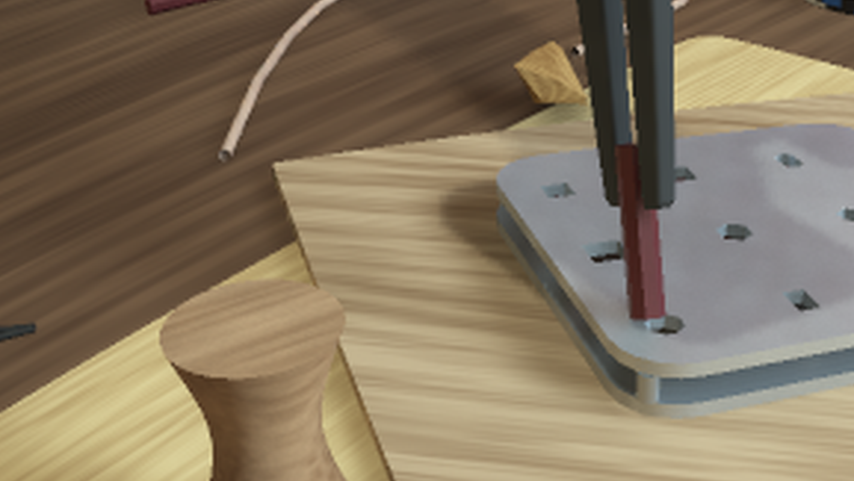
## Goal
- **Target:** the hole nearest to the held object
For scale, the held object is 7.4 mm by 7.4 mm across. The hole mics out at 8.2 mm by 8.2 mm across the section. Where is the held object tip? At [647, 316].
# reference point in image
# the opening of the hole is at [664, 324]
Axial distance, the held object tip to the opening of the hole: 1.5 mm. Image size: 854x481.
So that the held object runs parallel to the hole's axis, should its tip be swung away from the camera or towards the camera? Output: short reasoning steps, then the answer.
If it were straight, the held object would be seen about 59° from end-on
It's seen about 79° from end-on
Its upper end leans 79 - 59 = 20° away from the camera, so its tip points towards the camera
Final answer: away
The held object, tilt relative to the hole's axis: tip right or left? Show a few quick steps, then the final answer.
Tip at [647, 316]
30 mm back along its center line: [636, 179]
If it were straight, that would be at [654, 191]
The difference has a component of 19.5 px left
At about 4.77 px/mm, that's 19.5 / 4.77 = 4.1 mm
Its upper end leans asin(4.1 / 30) = 8° that way, so its tip points right
Final answer: right
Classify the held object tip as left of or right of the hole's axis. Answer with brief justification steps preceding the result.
Tip at [647, 316], hole at [664, 324]
Gap along the axis ≈ 1.5 mm
Pushed straight in, it lands at [647, 322]
Its miss has a component of 17.8 px left
Scale that way ≈ 4.59 px/mm
Offset = 17.8 / 4.59 = 3.9 mm
Final answer: left
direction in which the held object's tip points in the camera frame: [0.07, 0.96, 0.26]
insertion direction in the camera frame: [-0.07, 0.82, 0.57]
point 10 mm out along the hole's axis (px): [667, 284]
